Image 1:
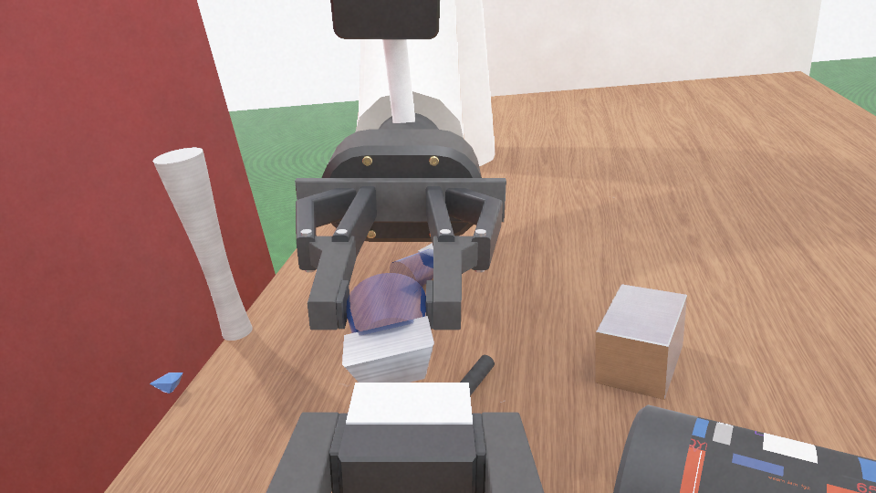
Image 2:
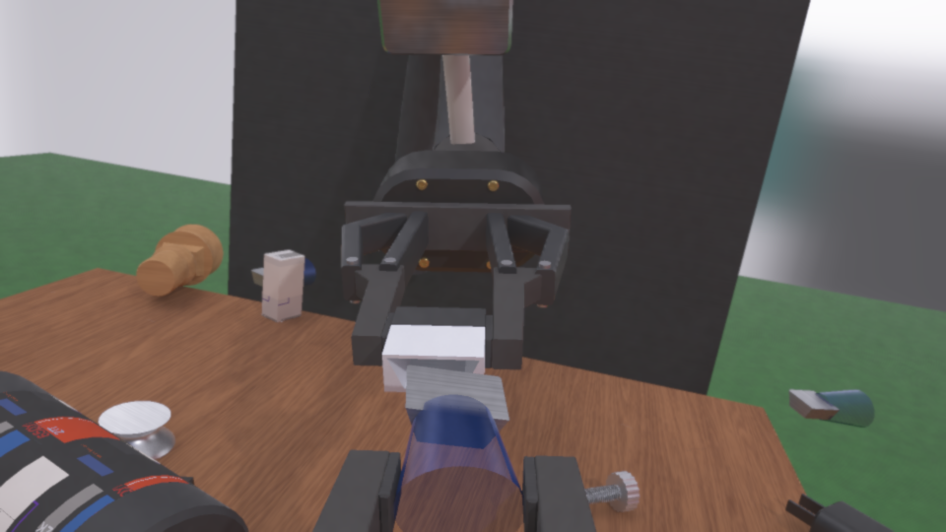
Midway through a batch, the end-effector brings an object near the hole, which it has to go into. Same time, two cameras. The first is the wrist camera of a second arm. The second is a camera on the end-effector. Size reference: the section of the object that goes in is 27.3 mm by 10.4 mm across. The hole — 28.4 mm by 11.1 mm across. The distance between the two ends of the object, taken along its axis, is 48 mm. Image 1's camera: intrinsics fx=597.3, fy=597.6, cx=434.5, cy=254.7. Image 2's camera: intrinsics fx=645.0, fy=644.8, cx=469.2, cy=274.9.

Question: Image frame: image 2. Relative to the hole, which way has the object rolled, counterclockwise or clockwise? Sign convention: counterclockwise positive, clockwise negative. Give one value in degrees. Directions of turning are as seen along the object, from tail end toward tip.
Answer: -11
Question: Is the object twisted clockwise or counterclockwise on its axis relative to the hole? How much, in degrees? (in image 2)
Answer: Clockwise, 11 degrees
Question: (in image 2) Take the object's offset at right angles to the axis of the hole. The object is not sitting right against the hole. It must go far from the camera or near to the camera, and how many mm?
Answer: Far from the camera, by 4.8 mm.
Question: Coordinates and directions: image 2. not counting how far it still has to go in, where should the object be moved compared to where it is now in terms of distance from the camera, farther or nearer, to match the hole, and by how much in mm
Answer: farther, 4.8 mm
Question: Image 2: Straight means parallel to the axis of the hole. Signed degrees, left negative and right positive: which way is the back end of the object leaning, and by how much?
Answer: +6°
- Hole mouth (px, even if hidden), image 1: [412, 404]
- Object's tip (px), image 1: [392, 371]
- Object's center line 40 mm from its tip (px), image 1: [387, 314]
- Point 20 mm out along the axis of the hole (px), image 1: [414, 367]
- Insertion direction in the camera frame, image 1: [0.00, 0.33, -0.94]
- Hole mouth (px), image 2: [433, 374]
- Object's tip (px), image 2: [450, 384]
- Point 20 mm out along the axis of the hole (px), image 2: [426, 414]
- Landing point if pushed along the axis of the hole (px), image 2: [453, 364]
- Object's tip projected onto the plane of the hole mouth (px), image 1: [389, 391]
